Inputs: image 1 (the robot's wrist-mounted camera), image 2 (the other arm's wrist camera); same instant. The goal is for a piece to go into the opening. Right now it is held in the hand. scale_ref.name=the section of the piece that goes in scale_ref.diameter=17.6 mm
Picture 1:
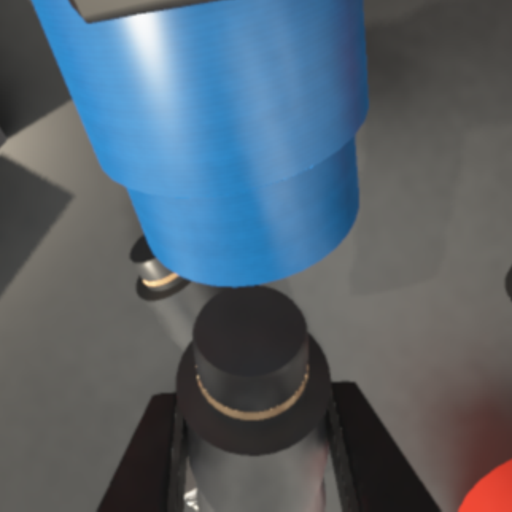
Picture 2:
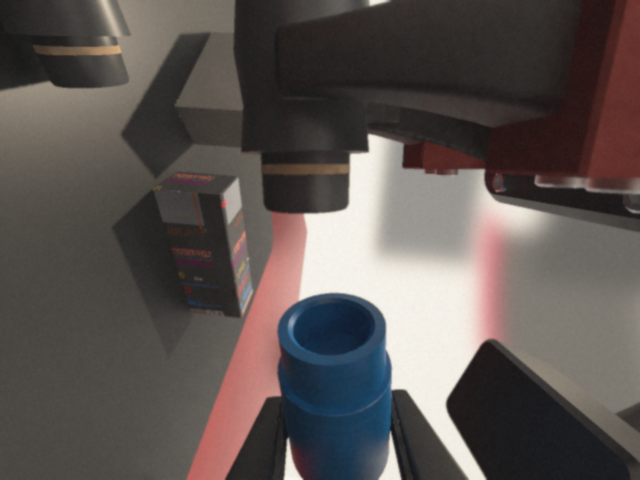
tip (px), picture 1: [249, 325]
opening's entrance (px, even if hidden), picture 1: [249, 200]
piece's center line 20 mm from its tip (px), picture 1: [255, 408]
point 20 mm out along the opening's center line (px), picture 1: [275, 313]
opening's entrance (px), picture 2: [331, 322]
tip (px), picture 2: [306, 207]
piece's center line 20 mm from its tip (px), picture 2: [304, 101]
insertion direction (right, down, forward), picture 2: [0.07, 0.92, 0.38]
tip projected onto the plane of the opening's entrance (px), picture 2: [316, 311]
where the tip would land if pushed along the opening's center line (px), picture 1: [211, 189]
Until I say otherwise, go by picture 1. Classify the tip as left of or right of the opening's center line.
left
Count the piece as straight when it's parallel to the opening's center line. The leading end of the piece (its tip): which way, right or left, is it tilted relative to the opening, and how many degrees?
Right, 8°
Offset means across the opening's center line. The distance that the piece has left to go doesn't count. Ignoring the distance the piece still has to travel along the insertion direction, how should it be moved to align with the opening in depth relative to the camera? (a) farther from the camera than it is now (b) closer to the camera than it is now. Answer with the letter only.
b
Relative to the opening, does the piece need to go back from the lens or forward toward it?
Forward toward the lens, 4 mm.
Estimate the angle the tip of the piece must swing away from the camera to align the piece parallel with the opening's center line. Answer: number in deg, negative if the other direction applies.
-3
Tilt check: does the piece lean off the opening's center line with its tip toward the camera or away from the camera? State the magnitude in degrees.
3 degrees away
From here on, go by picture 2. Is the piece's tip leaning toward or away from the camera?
It's leaning toward the camera.
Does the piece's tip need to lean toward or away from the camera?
It needs to lean away from the camera.
